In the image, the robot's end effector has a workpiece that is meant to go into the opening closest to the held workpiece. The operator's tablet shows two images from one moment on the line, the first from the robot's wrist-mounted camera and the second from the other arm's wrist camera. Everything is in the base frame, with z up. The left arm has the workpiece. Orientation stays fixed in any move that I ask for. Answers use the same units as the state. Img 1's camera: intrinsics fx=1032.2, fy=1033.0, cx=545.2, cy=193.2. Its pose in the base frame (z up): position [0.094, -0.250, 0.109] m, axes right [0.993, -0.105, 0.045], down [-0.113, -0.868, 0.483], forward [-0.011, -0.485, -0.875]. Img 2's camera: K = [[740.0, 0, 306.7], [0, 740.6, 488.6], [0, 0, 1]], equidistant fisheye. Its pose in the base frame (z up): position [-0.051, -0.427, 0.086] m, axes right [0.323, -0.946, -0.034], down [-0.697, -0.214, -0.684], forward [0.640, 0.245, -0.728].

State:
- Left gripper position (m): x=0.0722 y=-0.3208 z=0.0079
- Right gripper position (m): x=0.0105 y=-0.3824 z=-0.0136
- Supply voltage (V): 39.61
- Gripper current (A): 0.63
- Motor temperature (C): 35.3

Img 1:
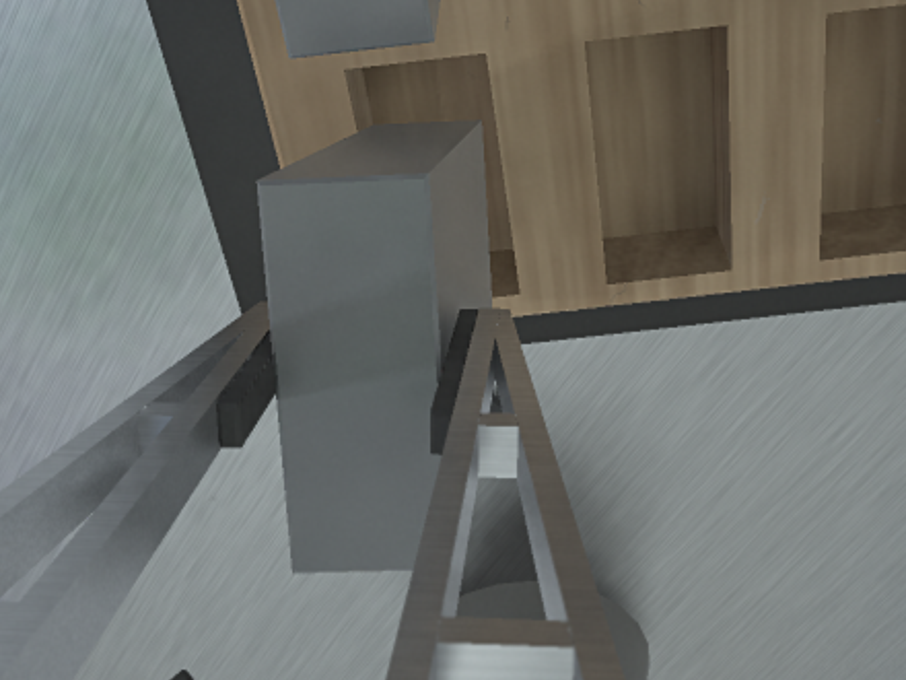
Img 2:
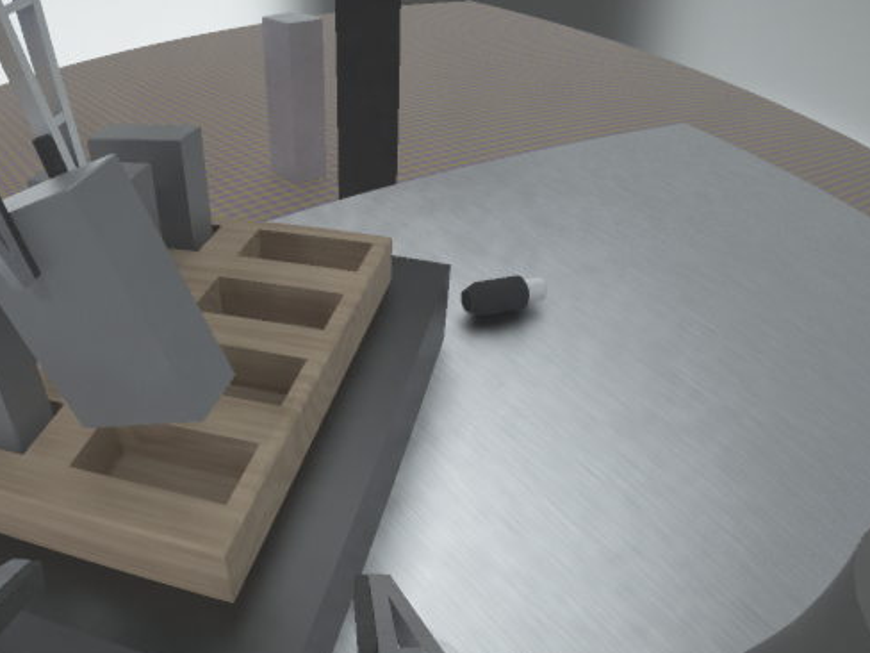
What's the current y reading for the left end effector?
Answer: -0.3208 m
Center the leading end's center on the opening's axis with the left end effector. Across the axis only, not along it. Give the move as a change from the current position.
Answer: x=-0.0004 y=0.0016 z=0.0000
